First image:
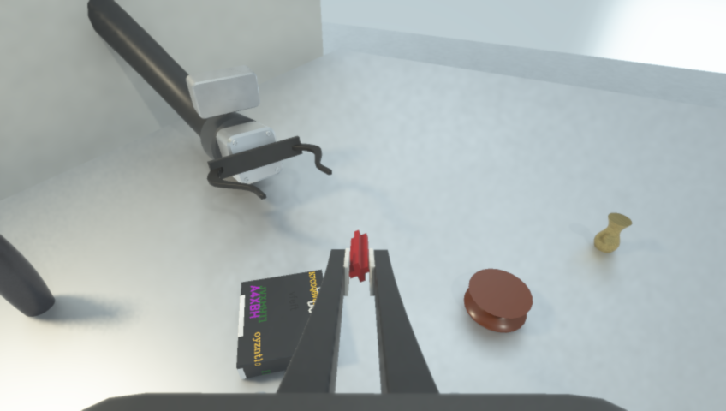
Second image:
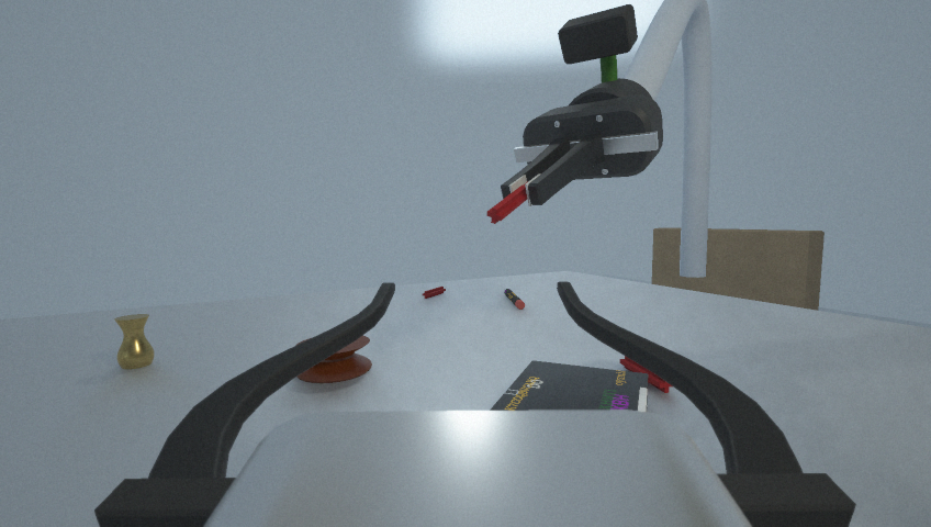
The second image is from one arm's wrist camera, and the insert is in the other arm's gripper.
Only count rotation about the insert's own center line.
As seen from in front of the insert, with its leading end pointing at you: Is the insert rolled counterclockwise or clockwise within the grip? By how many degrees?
Clockwise, 21°
